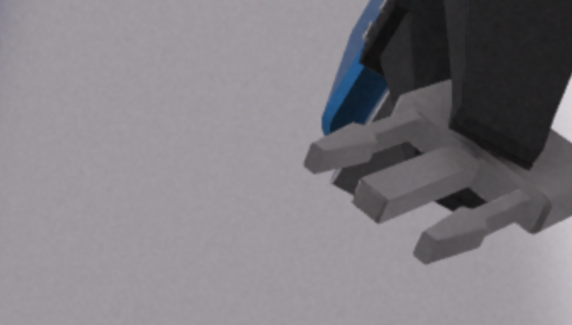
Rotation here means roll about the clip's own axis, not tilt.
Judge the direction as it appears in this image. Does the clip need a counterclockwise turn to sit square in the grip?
no
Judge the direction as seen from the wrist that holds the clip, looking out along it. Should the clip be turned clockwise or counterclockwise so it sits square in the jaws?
counterclockwise
